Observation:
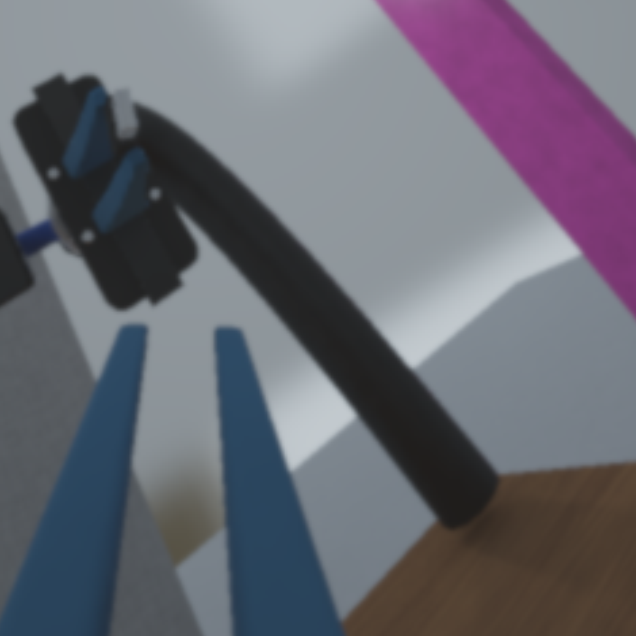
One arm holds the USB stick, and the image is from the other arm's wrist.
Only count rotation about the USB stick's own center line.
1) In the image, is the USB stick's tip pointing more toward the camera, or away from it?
Toward
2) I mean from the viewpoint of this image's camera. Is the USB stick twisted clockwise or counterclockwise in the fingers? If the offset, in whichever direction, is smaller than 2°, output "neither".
Clockwise
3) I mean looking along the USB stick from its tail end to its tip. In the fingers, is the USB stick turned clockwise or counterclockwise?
Counterclockwise
